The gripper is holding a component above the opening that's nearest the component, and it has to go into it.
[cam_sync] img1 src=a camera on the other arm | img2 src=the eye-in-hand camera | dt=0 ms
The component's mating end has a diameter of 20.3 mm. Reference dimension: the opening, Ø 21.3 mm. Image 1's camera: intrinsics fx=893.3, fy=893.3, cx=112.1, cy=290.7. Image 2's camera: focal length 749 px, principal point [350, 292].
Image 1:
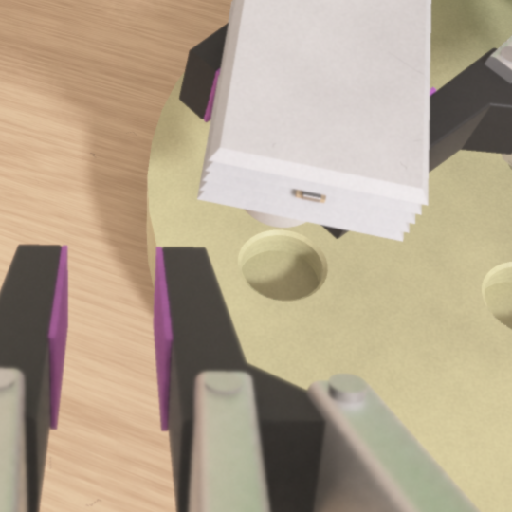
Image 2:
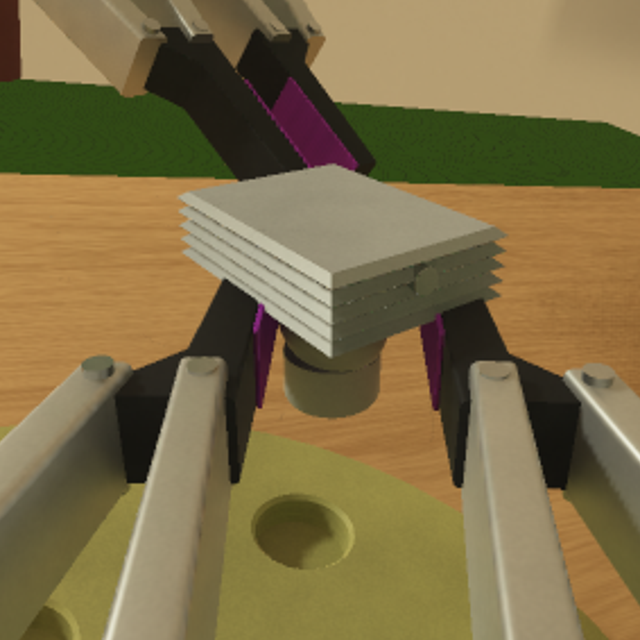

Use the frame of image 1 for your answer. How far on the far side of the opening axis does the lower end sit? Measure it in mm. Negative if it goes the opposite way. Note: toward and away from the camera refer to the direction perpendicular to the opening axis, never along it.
-5
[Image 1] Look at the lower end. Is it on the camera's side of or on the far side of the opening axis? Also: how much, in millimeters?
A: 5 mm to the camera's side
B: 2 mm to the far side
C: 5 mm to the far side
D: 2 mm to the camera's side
A
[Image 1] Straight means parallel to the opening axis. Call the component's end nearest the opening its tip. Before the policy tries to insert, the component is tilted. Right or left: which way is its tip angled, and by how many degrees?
Left, 7 degrees
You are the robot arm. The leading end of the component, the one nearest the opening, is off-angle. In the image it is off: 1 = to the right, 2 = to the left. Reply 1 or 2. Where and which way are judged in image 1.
2
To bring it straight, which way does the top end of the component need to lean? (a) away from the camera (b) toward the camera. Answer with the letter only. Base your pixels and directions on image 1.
a
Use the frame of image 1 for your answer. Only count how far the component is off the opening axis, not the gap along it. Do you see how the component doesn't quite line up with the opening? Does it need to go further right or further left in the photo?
It needs to go further right.
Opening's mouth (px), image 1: [282, 264]
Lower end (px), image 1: [277, 192]
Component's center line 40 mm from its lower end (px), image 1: [328, 69]
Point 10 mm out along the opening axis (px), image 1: [288, 240]
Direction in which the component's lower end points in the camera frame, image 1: [-0.08, 0.48, 0.87]
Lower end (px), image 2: [332, 391]
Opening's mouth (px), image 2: [303, 529]
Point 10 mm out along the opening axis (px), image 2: [309, 494]
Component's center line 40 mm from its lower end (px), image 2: [332, 213]
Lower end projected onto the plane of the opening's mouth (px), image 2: [310, 508]
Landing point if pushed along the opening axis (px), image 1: [260, 275]
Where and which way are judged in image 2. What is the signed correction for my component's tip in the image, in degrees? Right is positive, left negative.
-8°
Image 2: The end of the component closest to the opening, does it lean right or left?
It leans right.
